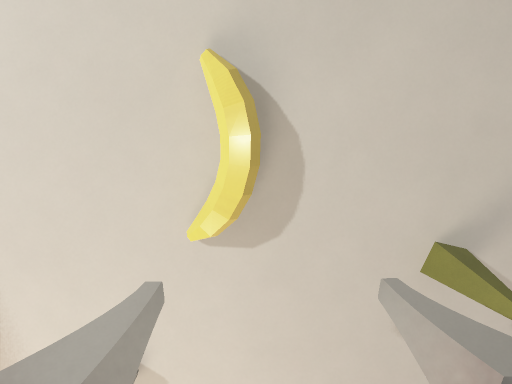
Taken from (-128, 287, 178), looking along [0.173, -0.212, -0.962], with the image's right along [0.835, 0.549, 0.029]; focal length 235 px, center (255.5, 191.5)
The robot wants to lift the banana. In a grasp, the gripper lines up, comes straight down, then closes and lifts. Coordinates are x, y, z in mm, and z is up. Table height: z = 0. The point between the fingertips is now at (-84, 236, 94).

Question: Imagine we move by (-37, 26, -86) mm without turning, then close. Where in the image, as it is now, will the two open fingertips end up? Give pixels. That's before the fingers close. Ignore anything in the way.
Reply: (175, 160) and (301, 160)

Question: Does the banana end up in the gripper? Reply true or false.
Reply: true
